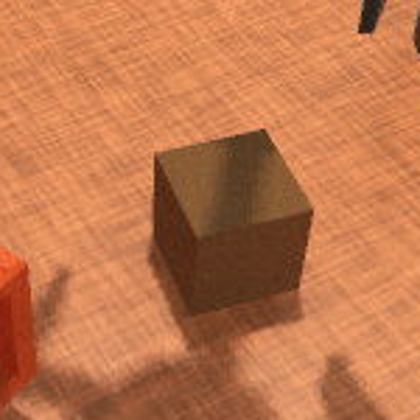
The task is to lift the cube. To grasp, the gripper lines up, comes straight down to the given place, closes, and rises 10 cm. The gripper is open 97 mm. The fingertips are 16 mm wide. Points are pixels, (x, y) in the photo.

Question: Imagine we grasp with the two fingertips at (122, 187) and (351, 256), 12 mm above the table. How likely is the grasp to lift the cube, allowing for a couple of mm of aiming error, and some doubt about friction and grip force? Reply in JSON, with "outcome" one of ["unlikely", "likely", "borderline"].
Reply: {"outcome": "likely"}
